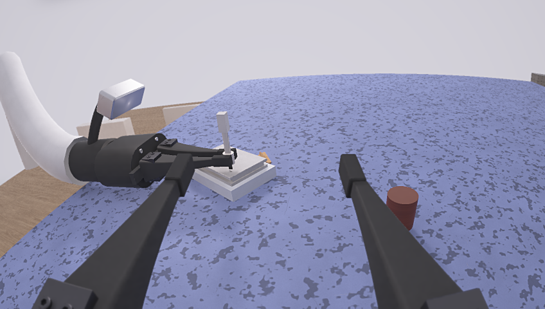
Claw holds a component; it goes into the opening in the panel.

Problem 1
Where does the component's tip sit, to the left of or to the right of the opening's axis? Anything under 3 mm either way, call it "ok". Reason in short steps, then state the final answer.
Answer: Tip at [230, 169], opening at [230, 170]
Gap along the axis ≈ 1.2 mm
Pushed straight in, it lands at [231, 170]
Its miss has a component of 0.8 px right
Scale that way ≈ 0.95 px/mm
Offset = 0.8 / 0.95 = 0.8 mm
So: ok
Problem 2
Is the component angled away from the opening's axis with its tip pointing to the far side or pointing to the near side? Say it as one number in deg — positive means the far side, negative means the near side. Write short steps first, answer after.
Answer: If it were straight, the component would be seen about 64° from end-on
It's seen about 60° from end-on
Its rear end leans 64 - 60 = 4° to the near side, so its tip points to the far side
So: 4
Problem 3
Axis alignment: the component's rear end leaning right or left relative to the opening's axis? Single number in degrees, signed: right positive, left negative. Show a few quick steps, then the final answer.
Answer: Tip at [230, 169]
50 mm back along its center line: [223, 124]
If it were straight, that would be at [222, 123]
The difference has a component of 1.0 px right
At about 1.02 px/mm, that's 1.0 / 1.02 = 1.0 mm
Its rear end leans asin(1.0 / 50) = 1° that way, so its tip points left
So: 1
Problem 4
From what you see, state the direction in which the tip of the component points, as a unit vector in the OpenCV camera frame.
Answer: [0.07, 0.88, 0.48]
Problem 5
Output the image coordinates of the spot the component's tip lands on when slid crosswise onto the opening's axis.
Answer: [230, 169]
